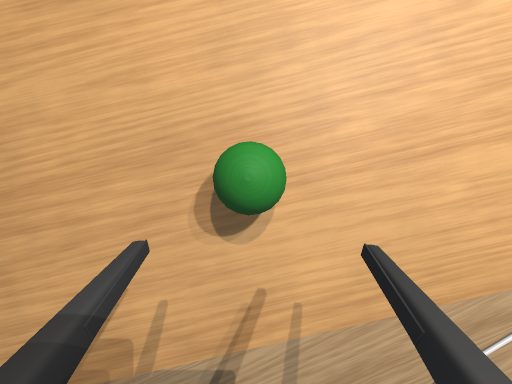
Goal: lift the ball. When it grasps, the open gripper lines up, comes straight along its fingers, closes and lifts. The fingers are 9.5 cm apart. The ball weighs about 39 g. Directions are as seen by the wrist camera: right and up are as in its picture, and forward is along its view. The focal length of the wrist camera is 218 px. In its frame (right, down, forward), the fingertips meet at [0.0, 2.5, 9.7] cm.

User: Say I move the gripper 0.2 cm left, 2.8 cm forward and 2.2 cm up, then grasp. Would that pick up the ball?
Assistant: No

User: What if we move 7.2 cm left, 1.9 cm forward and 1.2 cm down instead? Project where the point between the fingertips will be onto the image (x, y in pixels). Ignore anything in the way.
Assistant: [121, 261]

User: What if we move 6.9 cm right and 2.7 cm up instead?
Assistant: [411, 187]

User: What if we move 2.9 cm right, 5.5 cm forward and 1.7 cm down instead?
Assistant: [296, 251]

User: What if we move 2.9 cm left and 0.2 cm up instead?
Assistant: [190, 243]

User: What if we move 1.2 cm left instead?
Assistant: [229, 247]

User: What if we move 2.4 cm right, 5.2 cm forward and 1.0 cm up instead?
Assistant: [290, 213]

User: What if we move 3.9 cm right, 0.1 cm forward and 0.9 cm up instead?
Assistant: [341, 227]

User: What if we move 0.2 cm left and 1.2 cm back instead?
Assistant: [250, 255]
